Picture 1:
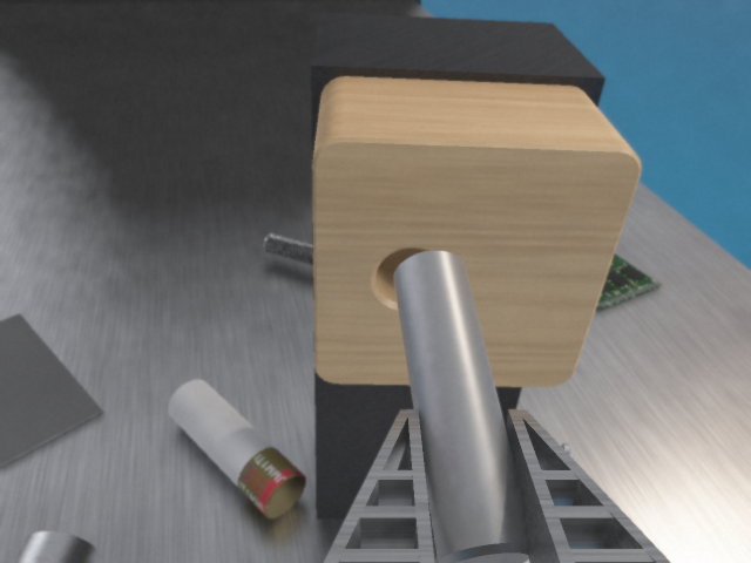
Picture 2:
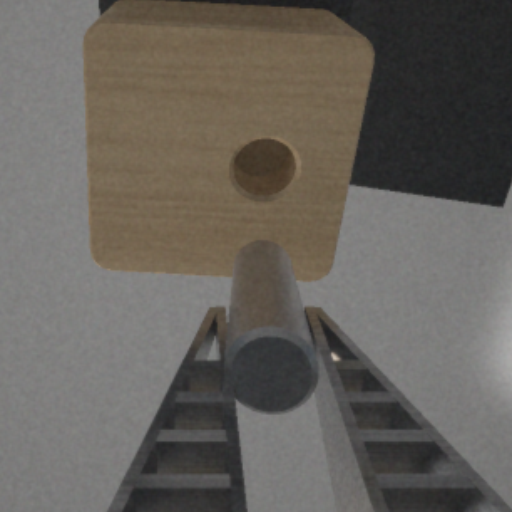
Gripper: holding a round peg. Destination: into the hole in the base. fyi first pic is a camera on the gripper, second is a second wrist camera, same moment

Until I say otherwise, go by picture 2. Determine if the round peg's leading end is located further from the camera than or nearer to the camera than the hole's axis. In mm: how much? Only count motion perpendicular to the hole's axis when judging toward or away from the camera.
further, 15.0 mm
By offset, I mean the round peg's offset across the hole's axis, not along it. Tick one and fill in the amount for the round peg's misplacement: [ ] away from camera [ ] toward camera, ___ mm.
Away from camera, 15.0 mm
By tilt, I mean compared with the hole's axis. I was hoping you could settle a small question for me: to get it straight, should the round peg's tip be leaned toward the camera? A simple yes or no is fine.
Yes
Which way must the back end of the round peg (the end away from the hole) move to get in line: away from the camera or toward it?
Away from the camera
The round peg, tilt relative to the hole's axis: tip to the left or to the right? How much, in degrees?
right, 1°
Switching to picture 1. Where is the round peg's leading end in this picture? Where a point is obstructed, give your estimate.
(428, 269)
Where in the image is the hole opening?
(410, 280)
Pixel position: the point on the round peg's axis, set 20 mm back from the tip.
(448, 367)
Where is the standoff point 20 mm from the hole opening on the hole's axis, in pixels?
(418, 342)
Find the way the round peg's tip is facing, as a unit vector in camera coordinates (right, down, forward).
[-0.11, -0.80, 0.59]
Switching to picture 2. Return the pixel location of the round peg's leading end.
(262, 267)
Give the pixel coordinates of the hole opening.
(264, 169)
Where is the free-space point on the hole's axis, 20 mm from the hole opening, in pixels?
(274, 208)
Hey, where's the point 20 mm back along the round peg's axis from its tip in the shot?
(264, 298)
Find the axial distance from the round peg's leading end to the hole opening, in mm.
18.2 mm
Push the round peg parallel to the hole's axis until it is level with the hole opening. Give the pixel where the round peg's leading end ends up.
(255, 226)
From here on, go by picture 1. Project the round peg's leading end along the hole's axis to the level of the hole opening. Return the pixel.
(420, 217)
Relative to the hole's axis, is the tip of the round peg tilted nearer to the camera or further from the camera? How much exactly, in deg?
nearer, 18°
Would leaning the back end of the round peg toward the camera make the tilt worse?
No
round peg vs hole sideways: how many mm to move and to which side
3.8 mm, left
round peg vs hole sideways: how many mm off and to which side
3.8 mm, right
